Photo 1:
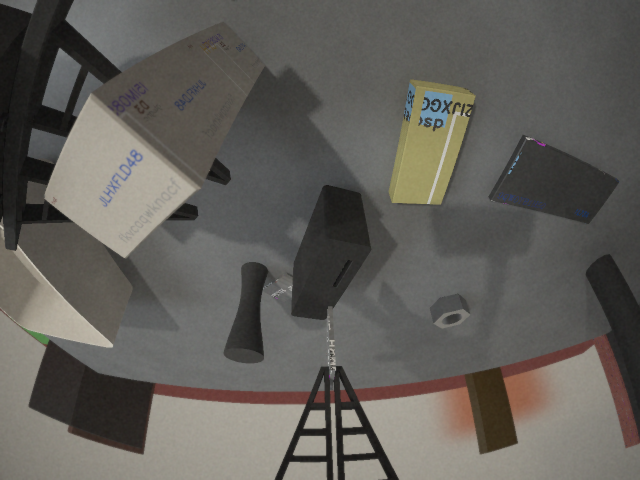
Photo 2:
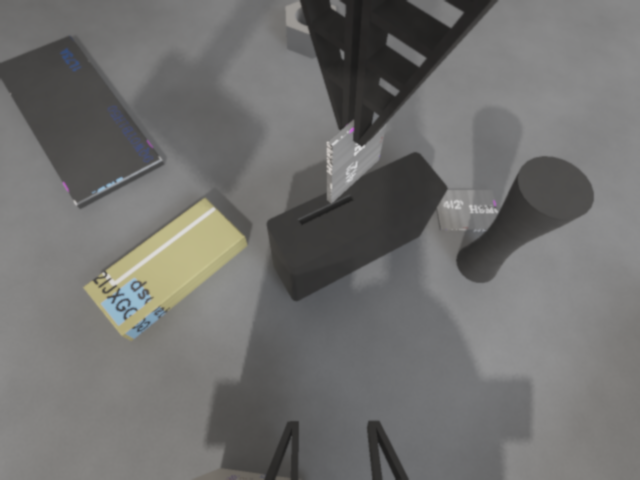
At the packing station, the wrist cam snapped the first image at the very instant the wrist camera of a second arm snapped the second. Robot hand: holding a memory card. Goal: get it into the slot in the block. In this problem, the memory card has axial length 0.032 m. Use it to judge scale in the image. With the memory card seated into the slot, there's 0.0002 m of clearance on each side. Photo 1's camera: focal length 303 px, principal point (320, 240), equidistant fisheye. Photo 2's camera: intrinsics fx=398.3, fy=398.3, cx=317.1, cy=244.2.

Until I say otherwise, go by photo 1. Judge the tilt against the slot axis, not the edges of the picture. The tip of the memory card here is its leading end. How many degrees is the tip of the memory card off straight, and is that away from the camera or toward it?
5°, away from the camera
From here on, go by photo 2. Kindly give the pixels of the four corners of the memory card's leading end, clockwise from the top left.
(326, 199), (374, 156), (378, 160), (331, 203)
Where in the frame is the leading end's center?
(353, 179)
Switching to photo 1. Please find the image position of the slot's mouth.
(341, 274)
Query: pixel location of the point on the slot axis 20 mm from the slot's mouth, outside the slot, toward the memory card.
(344, 307)
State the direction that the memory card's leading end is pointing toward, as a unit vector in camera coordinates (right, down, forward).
[-0.02, -0.67, 0.75]
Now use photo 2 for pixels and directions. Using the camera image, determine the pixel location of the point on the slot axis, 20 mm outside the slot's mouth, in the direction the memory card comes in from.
(329, 181)
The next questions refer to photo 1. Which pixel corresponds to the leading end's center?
(329, 320)
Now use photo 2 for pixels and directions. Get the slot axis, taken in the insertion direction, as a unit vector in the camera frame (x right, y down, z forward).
[-0.04, 0.43, 0.90]
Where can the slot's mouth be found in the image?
(326, 209)
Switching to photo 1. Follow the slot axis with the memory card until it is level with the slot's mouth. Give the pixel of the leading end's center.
(327, 278)
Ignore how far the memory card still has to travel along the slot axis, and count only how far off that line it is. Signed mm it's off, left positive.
8 mm
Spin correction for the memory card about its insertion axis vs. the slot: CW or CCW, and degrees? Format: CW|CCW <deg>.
CW 16
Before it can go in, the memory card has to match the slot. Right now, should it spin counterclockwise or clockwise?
clockwise
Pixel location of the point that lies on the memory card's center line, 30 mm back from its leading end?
(331, 376)
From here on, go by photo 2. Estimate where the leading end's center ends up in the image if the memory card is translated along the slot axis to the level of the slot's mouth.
(346, 216)
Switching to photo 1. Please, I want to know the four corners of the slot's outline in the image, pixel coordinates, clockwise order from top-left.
(348, 260), (352, 261), (336, 287), (332, 287)
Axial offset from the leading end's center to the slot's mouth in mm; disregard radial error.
25 mm
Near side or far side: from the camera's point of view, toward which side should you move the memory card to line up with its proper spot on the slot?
Near side
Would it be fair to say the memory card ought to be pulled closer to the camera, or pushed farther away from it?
pulled
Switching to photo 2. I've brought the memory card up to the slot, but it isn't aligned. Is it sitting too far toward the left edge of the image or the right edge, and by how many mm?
The right edge, 8 mm
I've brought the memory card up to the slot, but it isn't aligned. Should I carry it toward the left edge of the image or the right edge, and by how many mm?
The left edge, 8 mm
